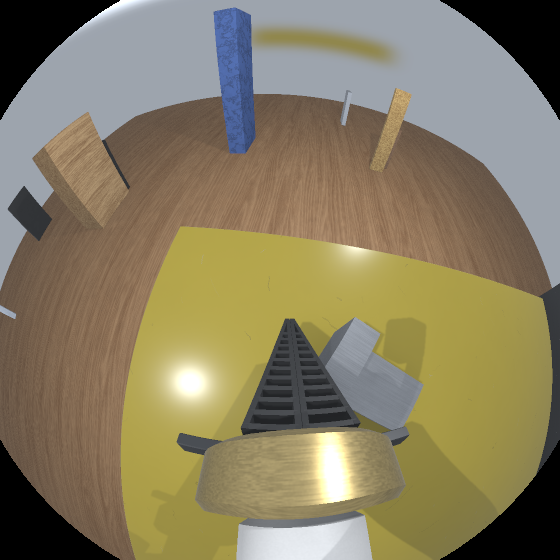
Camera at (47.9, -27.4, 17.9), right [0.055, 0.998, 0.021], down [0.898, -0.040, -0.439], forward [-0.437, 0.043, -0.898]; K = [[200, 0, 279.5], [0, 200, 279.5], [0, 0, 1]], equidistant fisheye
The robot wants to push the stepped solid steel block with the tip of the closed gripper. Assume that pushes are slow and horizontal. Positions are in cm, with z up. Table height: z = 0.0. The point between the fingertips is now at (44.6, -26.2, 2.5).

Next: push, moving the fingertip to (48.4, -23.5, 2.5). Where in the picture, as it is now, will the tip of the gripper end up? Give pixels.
(328, 372)

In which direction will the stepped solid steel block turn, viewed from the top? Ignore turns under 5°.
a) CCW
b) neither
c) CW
a

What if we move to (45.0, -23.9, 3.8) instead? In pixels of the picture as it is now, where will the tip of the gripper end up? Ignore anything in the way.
(321, 326)
